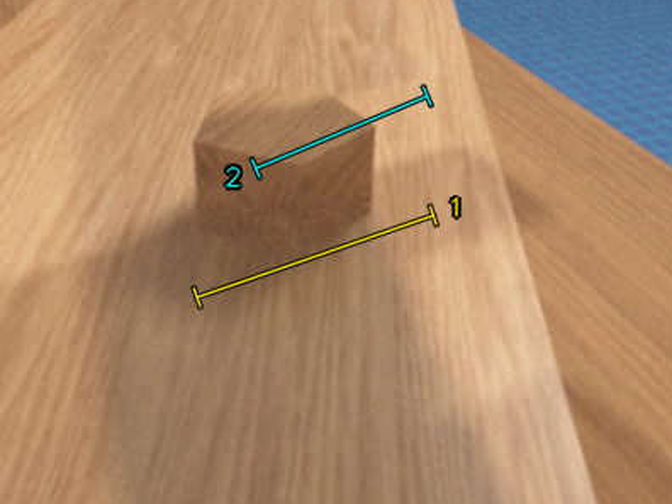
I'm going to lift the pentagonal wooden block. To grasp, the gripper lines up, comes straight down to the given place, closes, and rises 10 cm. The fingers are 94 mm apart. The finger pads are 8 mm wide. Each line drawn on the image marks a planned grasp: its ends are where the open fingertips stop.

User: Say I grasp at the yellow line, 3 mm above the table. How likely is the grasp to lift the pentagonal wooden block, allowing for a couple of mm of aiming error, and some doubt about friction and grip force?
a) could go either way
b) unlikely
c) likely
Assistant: b
